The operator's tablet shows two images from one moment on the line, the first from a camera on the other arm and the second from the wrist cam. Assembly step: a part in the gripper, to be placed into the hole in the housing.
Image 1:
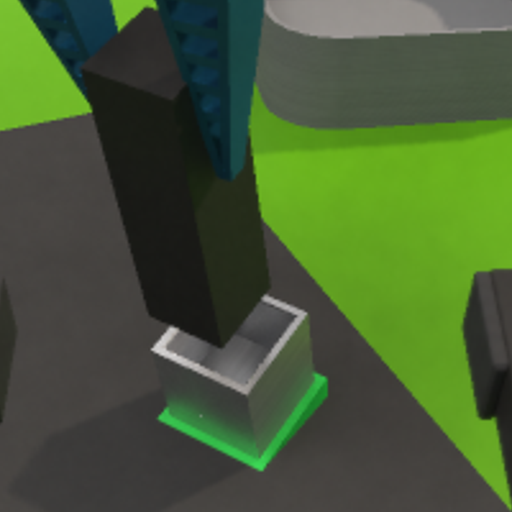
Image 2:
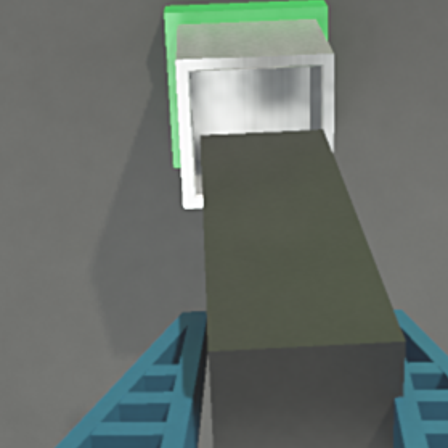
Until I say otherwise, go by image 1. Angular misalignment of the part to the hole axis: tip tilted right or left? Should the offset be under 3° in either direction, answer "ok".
ok
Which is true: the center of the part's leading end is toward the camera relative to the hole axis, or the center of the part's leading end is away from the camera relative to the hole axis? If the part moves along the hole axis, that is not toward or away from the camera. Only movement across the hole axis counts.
Toward
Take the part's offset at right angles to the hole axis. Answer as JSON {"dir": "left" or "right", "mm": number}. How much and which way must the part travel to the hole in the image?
{"dir": "right", "mm": 4}
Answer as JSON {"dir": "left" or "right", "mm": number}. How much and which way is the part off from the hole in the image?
{"dir": "left", "mm": 4}
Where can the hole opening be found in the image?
(229, 331)
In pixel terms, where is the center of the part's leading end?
(210, 301)
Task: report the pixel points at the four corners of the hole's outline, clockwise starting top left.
(216, 282), (295, 316), (243, 384), (163, 347)
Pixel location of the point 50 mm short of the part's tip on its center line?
(180, 159)
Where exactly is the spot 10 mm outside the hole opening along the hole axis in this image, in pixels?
(225, 308)
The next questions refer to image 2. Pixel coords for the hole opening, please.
(257, 132)
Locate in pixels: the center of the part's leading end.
(263, 189)
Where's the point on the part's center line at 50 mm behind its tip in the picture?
(286, 313)
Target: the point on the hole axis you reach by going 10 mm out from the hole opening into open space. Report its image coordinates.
(260, 148)
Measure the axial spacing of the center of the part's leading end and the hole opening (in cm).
1.8 cm
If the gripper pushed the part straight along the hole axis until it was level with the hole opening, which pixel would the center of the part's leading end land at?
(257, 157)
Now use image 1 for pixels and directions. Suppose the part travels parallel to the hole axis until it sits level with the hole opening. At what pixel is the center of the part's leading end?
(219, 344)
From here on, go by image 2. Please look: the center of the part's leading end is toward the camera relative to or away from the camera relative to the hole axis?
Away
